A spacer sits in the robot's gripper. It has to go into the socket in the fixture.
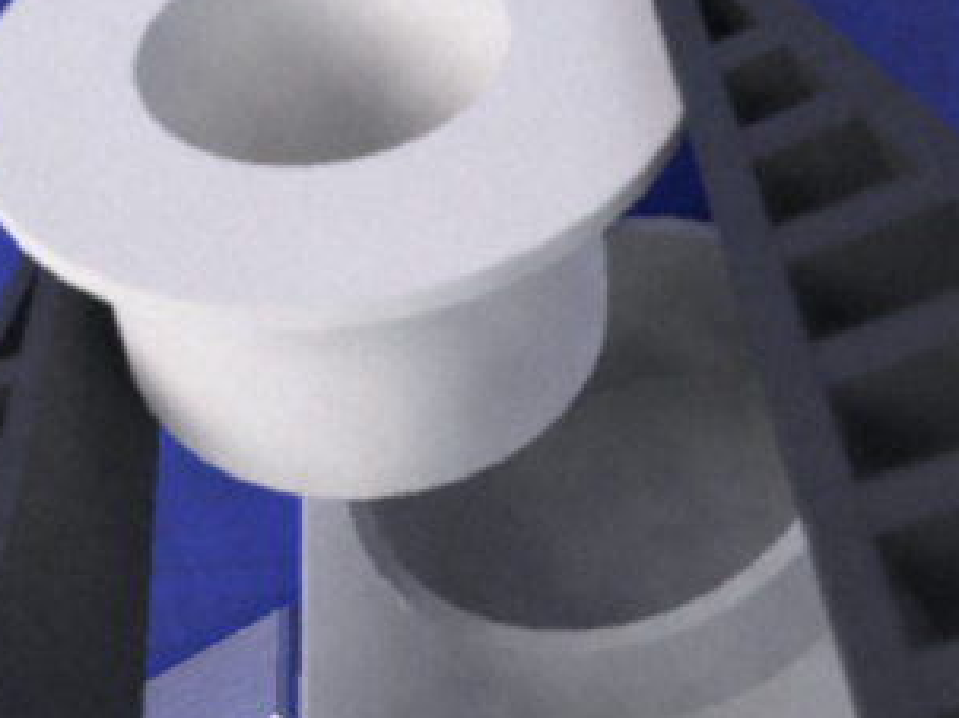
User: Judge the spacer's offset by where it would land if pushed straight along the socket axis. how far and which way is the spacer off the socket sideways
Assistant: 11.6 mm left
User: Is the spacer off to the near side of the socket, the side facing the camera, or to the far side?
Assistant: far
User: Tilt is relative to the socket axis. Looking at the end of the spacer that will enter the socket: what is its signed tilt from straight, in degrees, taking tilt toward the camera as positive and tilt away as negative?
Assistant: -5°
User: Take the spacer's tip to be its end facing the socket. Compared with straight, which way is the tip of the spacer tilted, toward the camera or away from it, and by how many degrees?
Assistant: Away from the camera, 5°
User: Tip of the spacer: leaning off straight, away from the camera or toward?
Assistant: Away
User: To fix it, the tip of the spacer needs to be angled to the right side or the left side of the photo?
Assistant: It needs to be angled to the right side.
